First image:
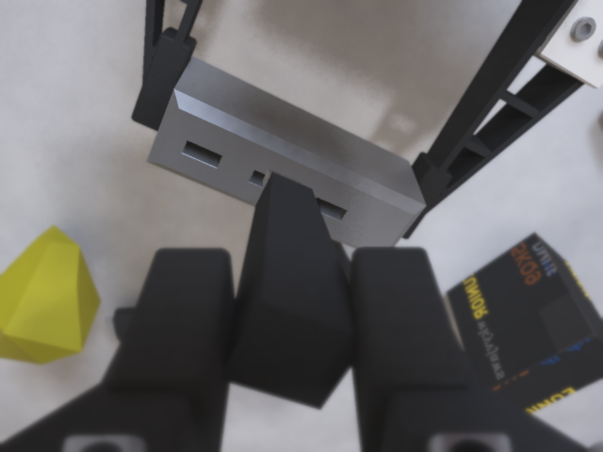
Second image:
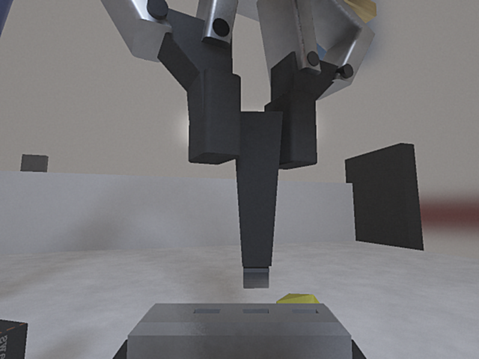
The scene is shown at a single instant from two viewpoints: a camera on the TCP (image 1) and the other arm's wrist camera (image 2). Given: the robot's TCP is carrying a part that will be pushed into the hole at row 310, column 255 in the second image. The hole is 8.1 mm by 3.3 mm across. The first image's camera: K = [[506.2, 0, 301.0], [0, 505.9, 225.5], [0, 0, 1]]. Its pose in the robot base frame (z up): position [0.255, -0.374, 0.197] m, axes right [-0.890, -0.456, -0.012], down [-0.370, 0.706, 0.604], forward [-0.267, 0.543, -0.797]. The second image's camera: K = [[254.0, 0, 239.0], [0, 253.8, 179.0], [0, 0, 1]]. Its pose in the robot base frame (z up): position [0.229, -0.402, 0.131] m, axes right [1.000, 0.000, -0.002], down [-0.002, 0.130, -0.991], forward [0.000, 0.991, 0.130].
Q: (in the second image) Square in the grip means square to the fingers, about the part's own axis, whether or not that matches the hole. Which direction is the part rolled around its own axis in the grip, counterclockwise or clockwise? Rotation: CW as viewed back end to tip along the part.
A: Clockwise
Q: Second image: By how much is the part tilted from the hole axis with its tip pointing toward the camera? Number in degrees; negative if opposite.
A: -6.1
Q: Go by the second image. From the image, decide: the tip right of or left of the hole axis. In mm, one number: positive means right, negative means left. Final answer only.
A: 0.0
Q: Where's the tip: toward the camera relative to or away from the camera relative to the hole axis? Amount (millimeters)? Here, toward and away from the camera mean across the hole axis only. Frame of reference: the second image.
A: Toward, 7.3 mm
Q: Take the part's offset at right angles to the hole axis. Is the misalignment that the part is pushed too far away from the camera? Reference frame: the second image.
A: No
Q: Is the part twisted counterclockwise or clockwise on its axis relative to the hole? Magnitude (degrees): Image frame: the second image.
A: Counterclockwise, 0.7°
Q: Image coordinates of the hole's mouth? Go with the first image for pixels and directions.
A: x=267, y=183
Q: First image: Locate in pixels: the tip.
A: x=282, y=180
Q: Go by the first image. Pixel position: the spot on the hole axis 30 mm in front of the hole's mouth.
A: x=259, y=267
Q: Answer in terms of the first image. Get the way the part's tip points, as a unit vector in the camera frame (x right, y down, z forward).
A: [-0.06, -0.49, 0.87]
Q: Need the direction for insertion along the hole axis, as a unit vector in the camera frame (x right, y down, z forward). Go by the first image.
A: [-0.01, -0.57, 0.82]
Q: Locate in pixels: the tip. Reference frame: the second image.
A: x=255, y=286
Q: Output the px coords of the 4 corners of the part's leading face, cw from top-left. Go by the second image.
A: x=242, y=284, x=268, y=284, x=269, y=288, x=243, y=288
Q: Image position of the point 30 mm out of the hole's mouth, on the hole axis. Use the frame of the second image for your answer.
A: x=255, y=217
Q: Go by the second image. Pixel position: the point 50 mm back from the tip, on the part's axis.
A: x=255, y=118
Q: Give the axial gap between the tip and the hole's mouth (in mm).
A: 10.0 mm
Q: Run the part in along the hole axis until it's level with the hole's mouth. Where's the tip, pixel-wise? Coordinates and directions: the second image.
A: x=256, y=321
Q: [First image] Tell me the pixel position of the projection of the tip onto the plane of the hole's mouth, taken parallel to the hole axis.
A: x=283, y=158
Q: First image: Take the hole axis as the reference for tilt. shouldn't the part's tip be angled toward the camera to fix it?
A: yes
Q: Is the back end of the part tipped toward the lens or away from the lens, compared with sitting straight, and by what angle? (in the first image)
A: Toward the lens, 5.6°
